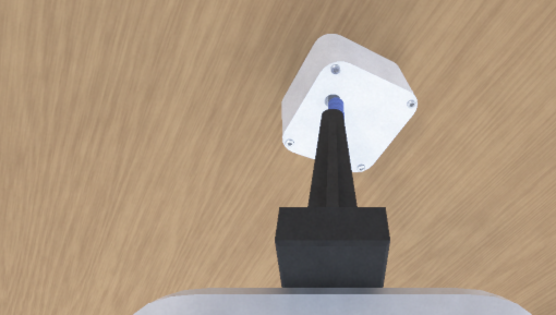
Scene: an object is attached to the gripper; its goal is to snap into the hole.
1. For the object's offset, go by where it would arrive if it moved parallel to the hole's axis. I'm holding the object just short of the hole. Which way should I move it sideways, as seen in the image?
Left.
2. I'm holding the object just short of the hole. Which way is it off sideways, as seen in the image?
Right.
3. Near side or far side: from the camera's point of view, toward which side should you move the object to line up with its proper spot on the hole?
Far side
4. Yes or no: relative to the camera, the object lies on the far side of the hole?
No
